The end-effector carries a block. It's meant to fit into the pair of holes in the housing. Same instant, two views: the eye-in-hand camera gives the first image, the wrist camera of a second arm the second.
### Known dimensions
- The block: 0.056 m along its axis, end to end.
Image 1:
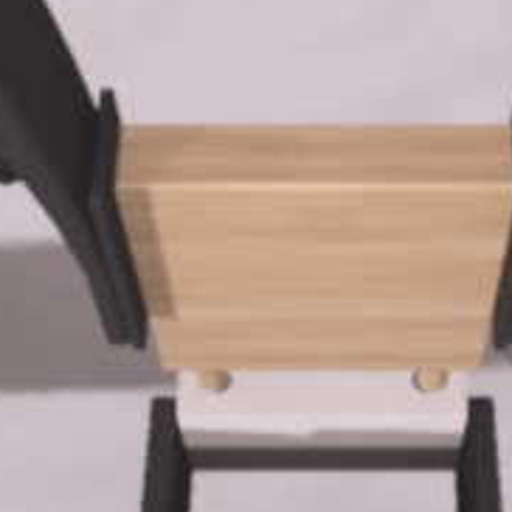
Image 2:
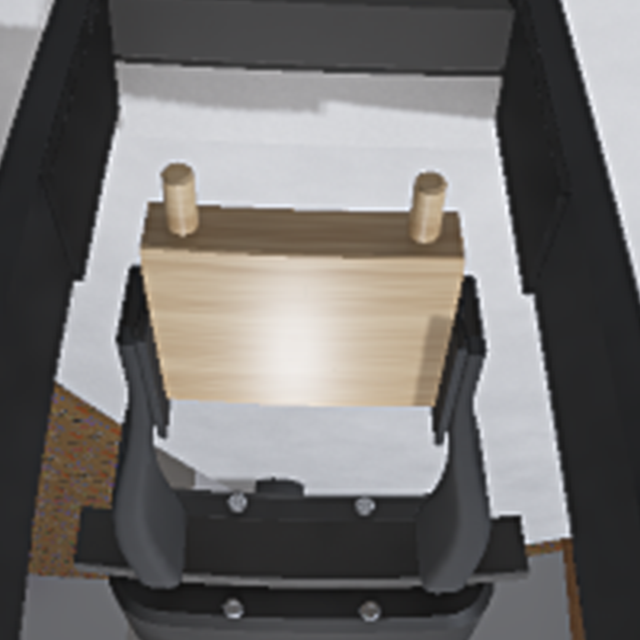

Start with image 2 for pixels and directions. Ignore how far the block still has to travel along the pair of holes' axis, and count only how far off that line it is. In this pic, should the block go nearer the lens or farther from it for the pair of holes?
Farther
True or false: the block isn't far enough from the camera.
True
